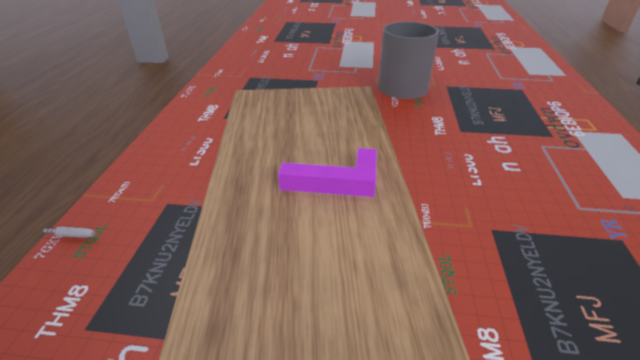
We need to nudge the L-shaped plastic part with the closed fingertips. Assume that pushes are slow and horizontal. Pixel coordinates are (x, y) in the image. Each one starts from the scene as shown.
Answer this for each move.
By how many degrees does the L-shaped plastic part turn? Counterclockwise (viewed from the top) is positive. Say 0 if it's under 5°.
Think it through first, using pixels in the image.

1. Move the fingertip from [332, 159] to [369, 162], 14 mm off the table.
Center of mass: [338, 175]
Looking along the push, its line passes 23 mm left of the center of mass.
Pushing on the left turns it clockwise.
Answer: -17

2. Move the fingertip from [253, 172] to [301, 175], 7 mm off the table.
Center of mass: [338, 175]
The line of the push goes through the center of mass.
That leaves almost no lever to turn it.
Answer: 0

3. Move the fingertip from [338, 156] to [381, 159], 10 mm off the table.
Center of mass: [338, 175]
Looking along the push, its line passes 37 mm left of the center of mass.
Pushing on the left turns it clockwise.
Answer: -28

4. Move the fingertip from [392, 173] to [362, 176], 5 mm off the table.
Center of mass: [338, 175]
Looking along the push, its line passes 1 mm right of the center of mass.
That leaves almost no lever to turn it.
Answer: 0

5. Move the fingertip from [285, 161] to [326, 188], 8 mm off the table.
Center of mass: [338, 175]
Looking along the push, its line passes 22 mm right of the center of mass.
Pushing on the right turns it counterclockwise.
Answer: 33

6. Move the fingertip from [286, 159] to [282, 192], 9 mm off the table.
Center of mass: [338, 175]
Looking along the push, its line passes 58 mm right of the center of mass.
Pushing on the right turns it counterclockwise.
Answer: 28
